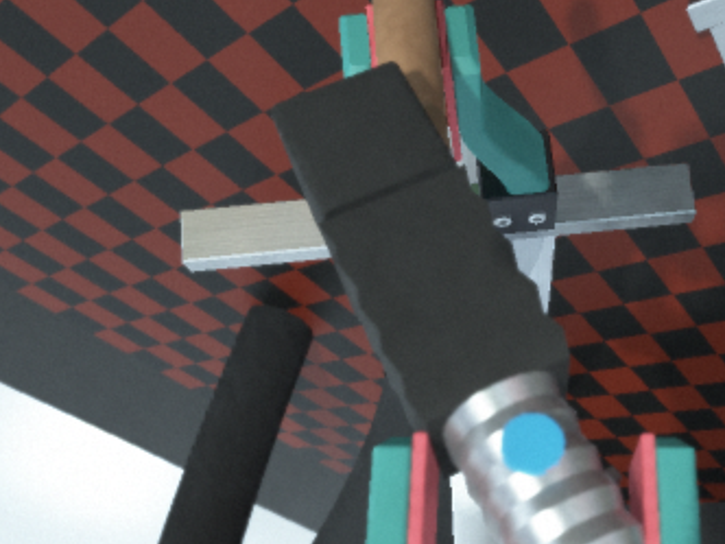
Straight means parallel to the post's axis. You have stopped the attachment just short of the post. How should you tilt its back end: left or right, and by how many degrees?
Left, 20°
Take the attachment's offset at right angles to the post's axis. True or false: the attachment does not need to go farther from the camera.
False
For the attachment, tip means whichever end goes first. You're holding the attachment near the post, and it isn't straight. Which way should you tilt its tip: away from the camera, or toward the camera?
toward
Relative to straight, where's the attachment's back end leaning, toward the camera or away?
It's leaning toward the camera.
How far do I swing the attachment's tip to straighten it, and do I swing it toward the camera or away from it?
4°, toward the camera
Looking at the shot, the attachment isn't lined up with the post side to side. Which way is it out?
Left
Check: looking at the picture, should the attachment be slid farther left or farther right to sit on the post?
Farther right
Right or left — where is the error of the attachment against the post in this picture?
Left
